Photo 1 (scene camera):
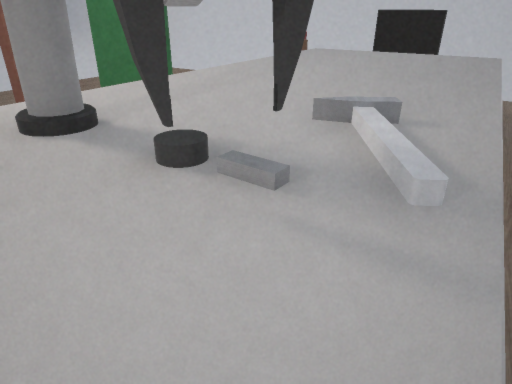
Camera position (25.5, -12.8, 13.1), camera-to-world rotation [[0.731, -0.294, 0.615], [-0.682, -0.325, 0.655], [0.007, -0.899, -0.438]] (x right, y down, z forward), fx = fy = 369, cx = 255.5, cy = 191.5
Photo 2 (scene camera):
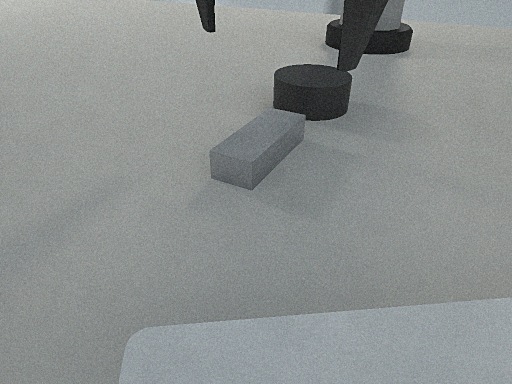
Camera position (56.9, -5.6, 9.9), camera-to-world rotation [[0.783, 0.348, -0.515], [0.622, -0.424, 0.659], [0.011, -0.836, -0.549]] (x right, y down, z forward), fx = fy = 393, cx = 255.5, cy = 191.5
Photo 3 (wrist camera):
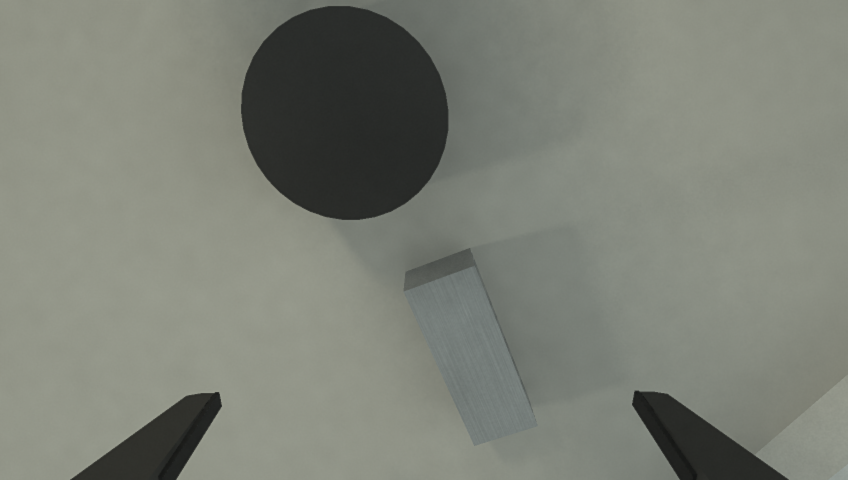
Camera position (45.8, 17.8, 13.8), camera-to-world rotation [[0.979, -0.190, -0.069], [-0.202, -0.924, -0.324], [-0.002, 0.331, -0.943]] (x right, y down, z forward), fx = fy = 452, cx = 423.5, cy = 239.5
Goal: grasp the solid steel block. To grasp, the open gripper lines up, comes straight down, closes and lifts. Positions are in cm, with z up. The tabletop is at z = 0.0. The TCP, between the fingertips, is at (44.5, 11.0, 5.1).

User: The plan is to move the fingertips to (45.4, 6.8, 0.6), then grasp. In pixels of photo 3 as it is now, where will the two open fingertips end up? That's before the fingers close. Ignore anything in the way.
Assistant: (342, 406) and (610, 405)

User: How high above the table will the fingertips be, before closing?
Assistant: 0.6 cm

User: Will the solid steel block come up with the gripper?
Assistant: Yes

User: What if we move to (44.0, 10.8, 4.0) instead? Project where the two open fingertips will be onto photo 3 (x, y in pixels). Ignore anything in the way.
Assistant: (225, 381) and (596, 379)

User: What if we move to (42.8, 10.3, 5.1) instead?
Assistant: (163, 435) and (561, 434)

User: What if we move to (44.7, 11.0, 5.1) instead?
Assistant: (231, 397) and (643, 395)

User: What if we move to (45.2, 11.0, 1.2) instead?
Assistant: (297, 311) and (602, 310)

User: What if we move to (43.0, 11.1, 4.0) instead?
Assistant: (183, 377) and (555, 376)

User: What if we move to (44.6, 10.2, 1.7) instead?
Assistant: (281, 347) and (590, 346)

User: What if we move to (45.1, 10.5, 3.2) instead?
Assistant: (278, 364) and (625, 362)

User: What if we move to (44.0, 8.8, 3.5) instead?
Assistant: (256, 427) and (593, 426)
